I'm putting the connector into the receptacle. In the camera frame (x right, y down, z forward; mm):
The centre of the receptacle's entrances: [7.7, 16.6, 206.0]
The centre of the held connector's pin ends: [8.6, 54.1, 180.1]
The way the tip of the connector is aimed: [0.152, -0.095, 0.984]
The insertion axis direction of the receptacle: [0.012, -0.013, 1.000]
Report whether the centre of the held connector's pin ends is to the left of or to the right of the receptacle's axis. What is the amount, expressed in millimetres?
Right, 1.2 mm

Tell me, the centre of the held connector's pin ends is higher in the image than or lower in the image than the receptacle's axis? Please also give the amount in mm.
Lower, 37.1 mm

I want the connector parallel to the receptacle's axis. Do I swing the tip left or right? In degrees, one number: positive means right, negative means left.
-8

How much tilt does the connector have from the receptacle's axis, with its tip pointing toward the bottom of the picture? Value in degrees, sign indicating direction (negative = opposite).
-5
